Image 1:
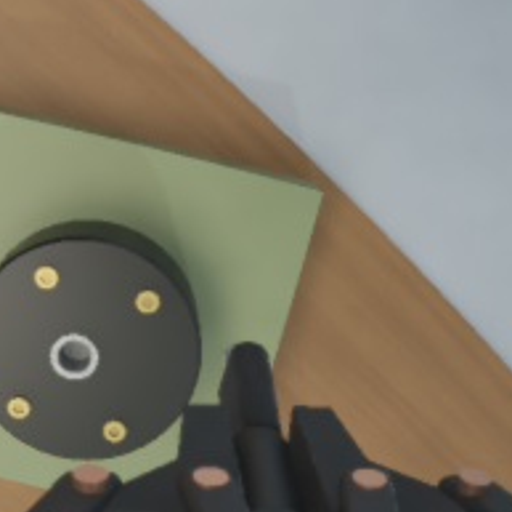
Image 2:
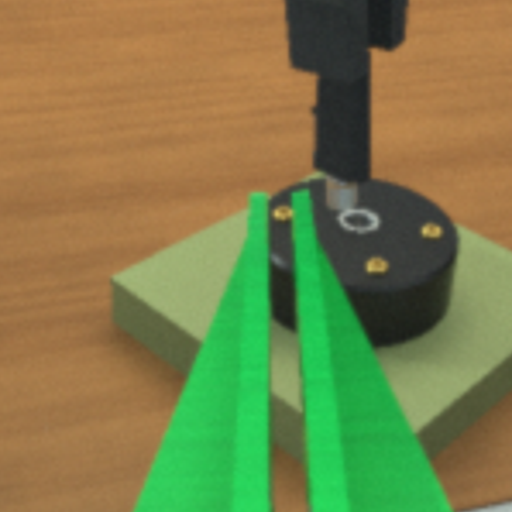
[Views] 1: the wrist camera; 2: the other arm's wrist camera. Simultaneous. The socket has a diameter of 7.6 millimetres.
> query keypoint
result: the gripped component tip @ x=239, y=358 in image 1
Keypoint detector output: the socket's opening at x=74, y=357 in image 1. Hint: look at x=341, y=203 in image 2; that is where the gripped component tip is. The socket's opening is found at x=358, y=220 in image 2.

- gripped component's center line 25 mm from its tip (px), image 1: x=250, y=417
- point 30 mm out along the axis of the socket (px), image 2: x=369, y=122
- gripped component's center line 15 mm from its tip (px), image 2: x=342, y=144
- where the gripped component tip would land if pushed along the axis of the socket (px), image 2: x=332, y=300
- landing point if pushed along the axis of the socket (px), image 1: x=230, y=315

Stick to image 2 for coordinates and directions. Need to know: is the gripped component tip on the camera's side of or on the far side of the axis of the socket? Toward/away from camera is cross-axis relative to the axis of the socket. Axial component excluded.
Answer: camera's side

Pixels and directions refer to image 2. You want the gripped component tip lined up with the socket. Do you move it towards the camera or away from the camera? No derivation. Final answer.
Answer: away

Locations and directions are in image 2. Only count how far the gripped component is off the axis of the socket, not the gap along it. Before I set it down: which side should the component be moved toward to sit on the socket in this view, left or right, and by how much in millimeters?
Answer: Right, 4.8 millimeters

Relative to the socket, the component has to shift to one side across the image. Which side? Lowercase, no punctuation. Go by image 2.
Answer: right

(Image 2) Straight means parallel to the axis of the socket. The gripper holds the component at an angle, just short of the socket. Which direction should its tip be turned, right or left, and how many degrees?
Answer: Left, 4 degrees

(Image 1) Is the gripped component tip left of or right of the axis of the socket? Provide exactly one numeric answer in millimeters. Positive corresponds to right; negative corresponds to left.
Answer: +35.2

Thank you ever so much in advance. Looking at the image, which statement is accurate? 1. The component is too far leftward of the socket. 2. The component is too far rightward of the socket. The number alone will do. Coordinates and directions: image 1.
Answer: 2

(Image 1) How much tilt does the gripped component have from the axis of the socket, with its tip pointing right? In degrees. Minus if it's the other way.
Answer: 0
